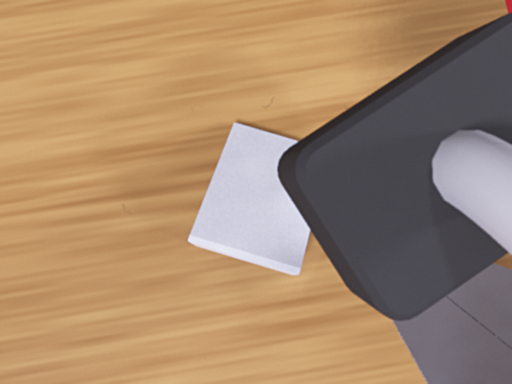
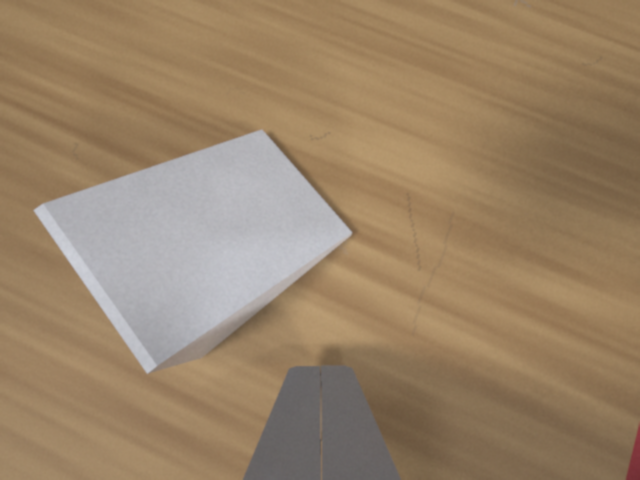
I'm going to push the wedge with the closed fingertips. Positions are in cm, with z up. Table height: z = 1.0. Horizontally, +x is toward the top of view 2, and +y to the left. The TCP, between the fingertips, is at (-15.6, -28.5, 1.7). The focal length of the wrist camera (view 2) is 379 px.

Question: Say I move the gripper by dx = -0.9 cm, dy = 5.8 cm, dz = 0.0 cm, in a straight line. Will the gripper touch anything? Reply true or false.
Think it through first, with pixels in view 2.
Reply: Path of the gripper's tip: (320, 378) to (56, 420)
Height above the table: 0.7 cm to 0.7 cm
Nothing is in the way.
Answer: false
